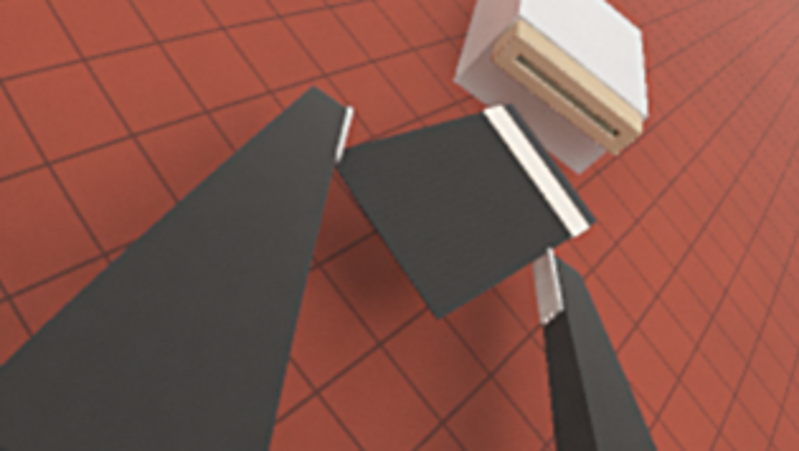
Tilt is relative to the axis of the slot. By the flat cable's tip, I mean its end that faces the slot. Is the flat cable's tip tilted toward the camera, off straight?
No.

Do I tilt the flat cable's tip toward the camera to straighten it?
Yes.

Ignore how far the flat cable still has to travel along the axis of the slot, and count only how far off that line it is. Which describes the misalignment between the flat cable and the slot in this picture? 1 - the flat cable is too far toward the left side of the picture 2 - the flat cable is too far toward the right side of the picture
1

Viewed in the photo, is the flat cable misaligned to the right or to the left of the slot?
Left

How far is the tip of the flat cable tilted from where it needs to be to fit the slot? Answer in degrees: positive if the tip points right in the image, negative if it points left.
+25°

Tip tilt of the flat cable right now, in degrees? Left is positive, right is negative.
-25°

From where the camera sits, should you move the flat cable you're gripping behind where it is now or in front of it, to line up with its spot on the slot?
Behind

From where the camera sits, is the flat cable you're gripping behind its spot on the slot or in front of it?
In front
